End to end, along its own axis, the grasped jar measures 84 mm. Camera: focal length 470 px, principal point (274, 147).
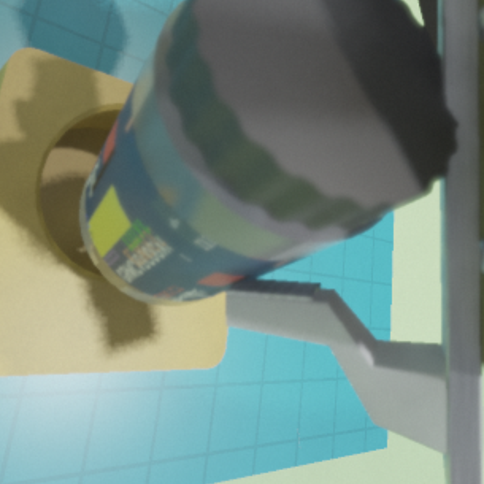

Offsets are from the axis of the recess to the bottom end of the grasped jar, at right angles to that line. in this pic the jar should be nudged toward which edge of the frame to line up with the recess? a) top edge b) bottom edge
a

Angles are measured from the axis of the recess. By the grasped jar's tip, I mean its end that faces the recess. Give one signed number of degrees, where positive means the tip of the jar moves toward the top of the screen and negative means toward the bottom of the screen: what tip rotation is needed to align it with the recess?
15.7

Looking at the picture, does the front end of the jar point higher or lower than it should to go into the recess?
lower

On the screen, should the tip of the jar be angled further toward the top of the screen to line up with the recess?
Yes

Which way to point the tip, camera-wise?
Toward the camera.

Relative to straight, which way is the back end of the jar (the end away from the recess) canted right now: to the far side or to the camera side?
Camera side

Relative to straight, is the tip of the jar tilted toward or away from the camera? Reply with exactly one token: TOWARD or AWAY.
AWAY

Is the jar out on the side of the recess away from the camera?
Yes
